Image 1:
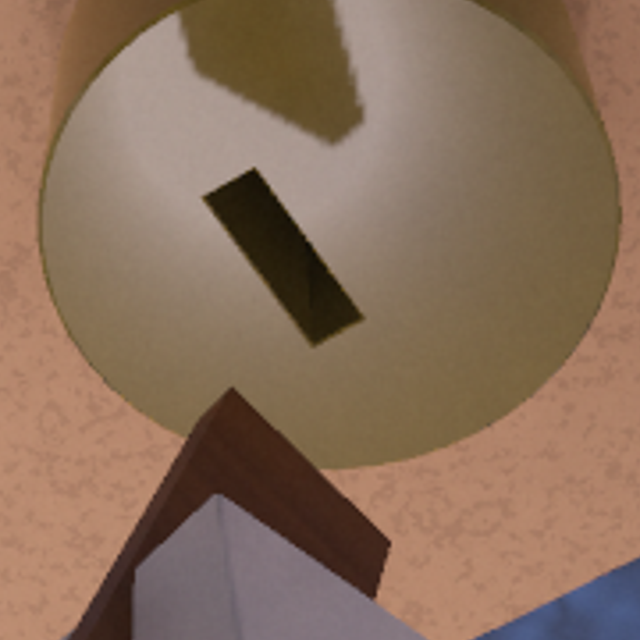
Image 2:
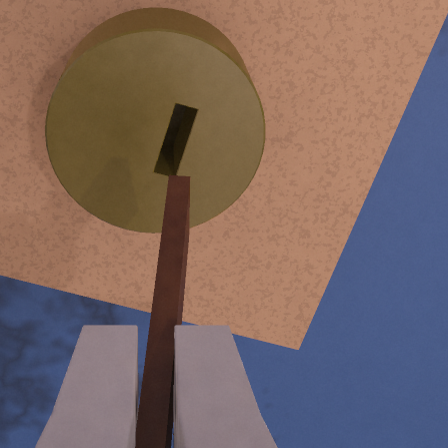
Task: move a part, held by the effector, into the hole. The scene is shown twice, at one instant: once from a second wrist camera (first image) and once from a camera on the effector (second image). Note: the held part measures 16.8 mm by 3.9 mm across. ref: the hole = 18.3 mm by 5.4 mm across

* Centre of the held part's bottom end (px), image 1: (294, 479)
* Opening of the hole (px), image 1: (284, 259)
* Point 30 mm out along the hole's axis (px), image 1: (294, 470)
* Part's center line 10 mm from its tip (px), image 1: (273, 528)
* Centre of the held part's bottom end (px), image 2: (179, 206)
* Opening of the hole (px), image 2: (175, 141)
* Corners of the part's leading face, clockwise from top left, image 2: (169, 174), (190, 175), (189, 236), (169, 234)
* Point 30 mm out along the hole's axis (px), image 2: (179, 203)
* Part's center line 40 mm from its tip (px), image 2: (156, 421)
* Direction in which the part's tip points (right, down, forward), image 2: [0.11, -0.61, 0.79]
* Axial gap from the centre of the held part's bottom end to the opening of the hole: 31 mm
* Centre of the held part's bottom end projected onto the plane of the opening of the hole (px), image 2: (175, 141)
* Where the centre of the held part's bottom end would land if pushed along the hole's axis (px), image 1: (283, 259)

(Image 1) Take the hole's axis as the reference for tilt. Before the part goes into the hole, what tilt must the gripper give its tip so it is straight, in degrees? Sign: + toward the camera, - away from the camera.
+18.0°

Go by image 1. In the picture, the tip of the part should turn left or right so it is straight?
left

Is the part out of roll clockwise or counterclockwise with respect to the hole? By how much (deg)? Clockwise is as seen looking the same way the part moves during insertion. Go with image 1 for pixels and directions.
Counterclockwise, 16.4°

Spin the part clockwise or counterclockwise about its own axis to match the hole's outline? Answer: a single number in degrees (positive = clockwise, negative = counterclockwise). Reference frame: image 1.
16.4

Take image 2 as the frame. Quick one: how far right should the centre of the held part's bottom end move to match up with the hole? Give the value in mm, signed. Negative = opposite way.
0
